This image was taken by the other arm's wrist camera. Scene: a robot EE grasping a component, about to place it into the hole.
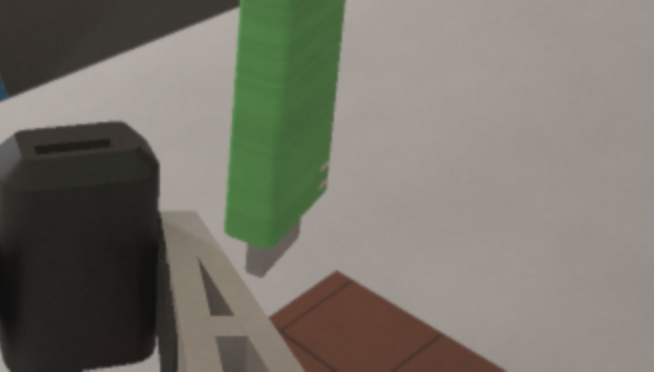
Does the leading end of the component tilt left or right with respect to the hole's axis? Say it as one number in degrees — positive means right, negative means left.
-1

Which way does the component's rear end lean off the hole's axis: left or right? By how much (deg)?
1 degree right

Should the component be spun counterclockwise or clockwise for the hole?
Clockwise

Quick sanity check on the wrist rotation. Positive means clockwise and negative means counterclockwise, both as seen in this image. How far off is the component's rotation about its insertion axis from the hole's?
-44°

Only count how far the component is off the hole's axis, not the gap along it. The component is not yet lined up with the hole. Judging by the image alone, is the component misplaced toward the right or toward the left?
Toward the right

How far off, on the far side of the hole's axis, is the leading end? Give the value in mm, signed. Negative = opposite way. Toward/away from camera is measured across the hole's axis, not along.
-20

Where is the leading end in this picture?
[272, 254]

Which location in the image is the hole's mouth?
[73, 146]

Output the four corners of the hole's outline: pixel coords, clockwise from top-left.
[33, 145], [109, 138], [113, 146], [36, 154]

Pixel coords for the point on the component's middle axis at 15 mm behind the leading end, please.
[284, 114]

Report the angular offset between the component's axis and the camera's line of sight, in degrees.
56

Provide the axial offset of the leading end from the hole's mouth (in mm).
0

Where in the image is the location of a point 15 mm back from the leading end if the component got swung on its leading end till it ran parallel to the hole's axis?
[281, 113]

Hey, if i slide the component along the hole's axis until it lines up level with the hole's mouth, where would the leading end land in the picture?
[272, 256]
